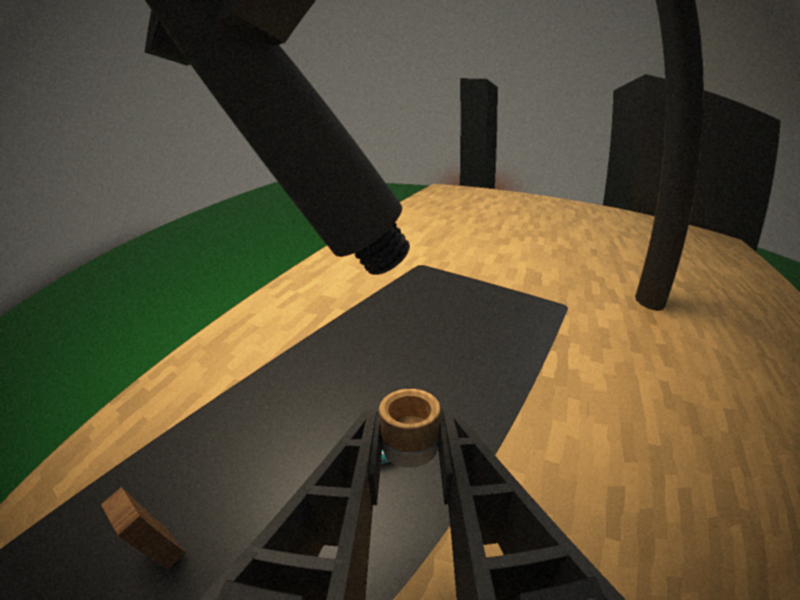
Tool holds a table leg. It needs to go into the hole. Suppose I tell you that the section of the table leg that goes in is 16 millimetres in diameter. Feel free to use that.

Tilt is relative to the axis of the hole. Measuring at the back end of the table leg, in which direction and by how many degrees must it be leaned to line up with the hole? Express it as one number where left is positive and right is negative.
-30°
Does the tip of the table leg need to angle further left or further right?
Further left
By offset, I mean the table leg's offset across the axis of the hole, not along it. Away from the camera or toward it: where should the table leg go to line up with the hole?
Toward it
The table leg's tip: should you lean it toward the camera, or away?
toward
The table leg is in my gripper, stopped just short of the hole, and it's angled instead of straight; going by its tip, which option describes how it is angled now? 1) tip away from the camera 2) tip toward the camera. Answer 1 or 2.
1
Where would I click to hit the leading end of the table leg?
(389, 258)
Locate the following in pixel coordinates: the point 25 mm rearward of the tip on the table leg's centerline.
(340, 193)
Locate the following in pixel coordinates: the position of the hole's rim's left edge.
(387, 407)
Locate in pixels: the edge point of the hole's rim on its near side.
(410, 421)
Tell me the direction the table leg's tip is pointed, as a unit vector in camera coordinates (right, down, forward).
[0.52, 0.66, 0.54]
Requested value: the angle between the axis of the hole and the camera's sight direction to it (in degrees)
49
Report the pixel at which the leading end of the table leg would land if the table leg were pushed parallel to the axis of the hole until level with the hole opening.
(394, 403)
